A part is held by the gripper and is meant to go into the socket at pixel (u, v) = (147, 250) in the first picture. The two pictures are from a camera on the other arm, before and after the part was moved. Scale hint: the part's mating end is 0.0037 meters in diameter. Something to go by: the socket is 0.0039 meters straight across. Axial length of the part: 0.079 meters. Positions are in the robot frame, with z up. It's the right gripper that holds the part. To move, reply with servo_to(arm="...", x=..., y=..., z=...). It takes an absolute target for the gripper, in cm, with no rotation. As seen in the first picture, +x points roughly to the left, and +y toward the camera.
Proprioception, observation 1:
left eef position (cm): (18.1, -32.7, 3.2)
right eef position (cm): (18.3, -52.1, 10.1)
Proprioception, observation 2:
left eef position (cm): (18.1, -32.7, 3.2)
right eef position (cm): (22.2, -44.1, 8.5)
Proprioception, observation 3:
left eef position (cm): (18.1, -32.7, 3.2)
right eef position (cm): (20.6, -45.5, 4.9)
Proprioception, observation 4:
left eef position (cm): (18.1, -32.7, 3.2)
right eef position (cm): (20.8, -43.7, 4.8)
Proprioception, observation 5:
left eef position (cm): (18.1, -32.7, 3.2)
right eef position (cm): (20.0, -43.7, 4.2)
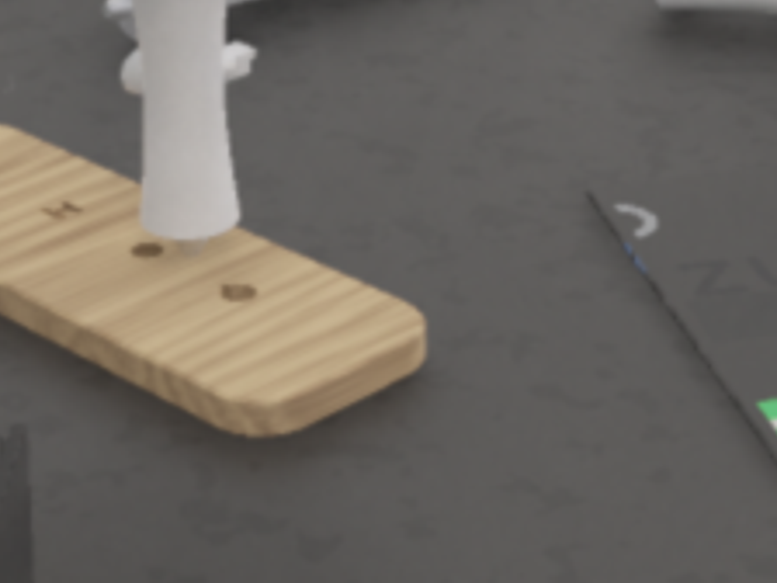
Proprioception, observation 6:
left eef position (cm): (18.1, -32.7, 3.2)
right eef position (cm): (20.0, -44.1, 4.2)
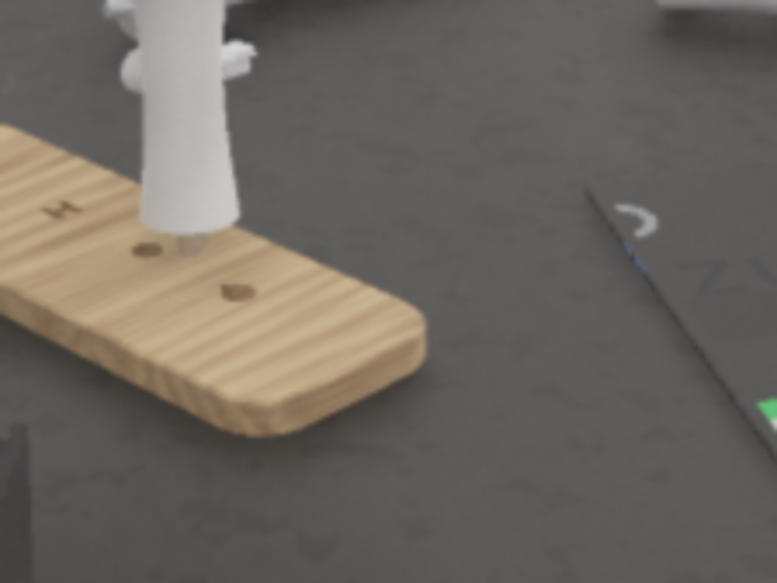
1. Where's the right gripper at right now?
(20.0, -44.1, 4.2)
